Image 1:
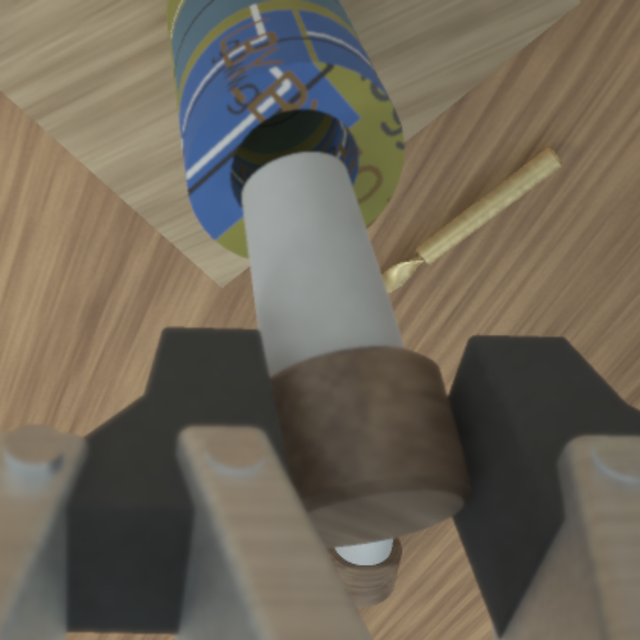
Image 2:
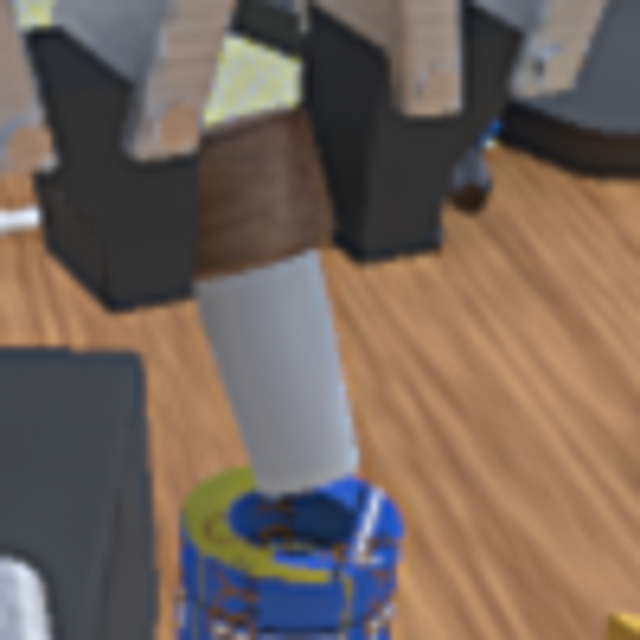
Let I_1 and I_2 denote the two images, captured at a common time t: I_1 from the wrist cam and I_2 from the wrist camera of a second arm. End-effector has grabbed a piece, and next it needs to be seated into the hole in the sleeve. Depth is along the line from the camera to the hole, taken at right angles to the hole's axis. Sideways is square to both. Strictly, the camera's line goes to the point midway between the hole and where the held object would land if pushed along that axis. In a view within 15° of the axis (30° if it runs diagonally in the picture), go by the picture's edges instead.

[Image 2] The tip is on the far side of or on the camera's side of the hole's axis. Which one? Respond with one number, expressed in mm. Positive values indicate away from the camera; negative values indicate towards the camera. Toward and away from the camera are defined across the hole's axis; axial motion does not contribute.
-0.3
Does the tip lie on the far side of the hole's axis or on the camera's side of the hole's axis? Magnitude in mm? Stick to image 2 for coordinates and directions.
camera's side, 0.3 mm
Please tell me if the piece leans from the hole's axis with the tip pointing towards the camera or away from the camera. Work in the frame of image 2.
towards
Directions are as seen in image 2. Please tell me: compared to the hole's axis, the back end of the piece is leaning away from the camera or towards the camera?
away
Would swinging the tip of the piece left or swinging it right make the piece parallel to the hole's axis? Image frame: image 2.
left
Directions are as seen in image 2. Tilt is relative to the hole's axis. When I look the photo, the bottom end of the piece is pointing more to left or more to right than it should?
right
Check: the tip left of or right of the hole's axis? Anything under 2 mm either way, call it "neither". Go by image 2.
neither
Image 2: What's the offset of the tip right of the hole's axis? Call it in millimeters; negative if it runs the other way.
1.5
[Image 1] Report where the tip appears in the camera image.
(294, 187)
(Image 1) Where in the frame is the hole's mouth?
(294, 171)
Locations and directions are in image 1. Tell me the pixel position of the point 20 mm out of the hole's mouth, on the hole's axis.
(322, 267)
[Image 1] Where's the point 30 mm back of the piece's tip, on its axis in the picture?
(350, 438)
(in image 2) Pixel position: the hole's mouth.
(292, 519)
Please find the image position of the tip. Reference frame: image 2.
(309, 476)
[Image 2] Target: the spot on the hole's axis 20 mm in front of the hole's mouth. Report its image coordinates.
(304, 360)
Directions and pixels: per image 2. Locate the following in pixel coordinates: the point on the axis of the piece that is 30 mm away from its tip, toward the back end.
(236, 207)
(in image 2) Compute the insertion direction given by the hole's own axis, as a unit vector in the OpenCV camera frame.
[-0.09, 0.81, 0.58]
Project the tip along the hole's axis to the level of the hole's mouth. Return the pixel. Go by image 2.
(305, 522)
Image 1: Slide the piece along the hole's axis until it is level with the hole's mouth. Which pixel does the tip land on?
(286, 161)
